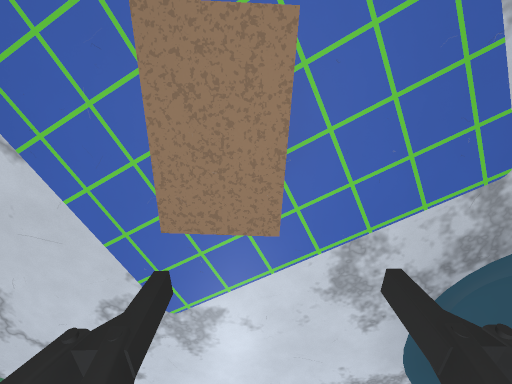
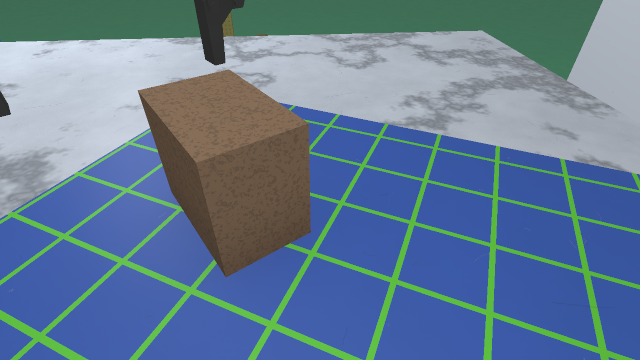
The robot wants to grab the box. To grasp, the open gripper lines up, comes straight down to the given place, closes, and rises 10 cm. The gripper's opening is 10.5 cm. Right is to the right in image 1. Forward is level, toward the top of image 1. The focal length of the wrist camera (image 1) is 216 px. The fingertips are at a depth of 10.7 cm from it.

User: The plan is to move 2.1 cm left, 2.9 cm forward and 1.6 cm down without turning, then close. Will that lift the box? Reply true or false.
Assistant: true

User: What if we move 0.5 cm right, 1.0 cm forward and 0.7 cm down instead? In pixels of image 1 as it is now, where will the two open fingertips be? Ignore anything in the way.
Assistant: [182, 256] and [388, 254]

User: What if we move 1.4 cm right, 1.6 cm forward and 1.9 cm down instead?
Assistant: [204, 233] and [395, 231]

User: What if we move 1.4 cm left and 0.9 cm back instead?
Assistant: [145, 296] and [351, 294]

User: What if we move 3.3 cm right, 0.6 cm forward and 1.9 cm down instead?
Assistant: [239, 249] and [424, 247]

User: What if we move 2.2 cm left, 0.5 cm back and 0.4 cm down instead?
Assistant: [133, 284] and [334, 282]

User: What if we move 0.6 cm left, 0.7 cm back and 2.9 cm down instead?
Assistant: [179, 257] and [345, 255]

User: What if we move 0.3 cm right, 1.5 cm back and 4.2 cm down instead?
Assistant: [200, 254] and [349, 252]
